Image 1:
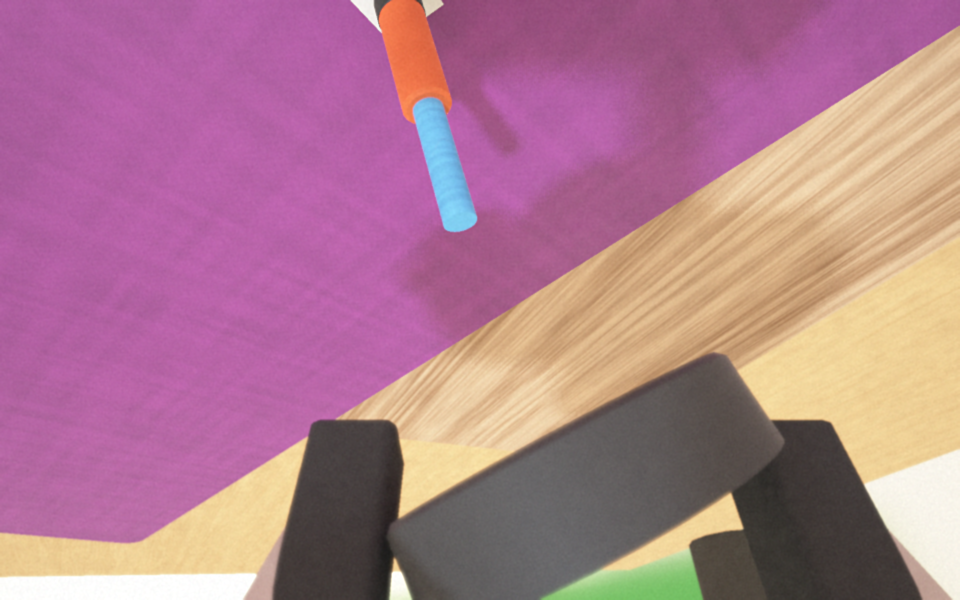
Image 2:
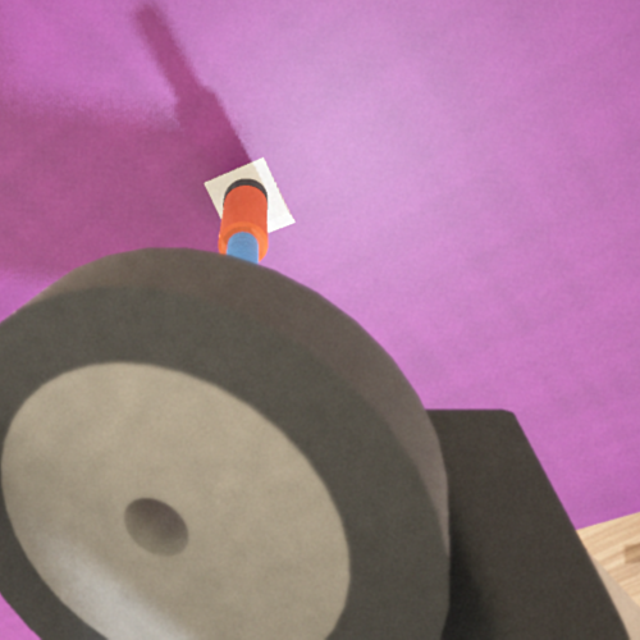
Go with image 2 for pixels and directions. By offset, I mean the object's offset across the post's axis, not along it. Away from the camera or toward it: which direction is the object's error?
Away from the camera.
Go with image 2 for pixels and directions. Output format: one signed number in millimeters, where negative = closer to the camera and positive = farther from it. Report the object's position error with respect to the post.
0.9
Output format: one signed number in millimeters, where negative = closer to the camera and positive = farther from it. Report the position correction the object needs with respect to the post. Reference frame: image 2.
-0.9
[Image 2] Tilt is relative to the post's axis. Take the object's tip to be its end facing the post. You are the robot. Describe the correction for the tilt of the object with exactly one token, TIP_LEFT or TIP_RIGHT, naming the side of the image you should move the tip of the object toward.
TIP_LEFT
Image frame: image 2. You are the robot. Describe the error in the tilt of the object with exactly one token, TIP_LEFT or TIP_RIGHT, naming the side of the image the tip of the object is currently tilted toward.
TIP_RIGHT
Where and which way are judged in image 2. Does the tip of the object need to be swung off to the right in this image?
No.
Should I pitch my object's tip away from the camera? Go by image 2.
No.
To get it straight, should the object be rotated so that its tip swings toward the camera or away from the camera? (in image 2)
Toward the camera
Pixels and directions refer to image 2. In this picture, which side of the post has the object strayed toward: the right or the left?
It has strayed toward the left.
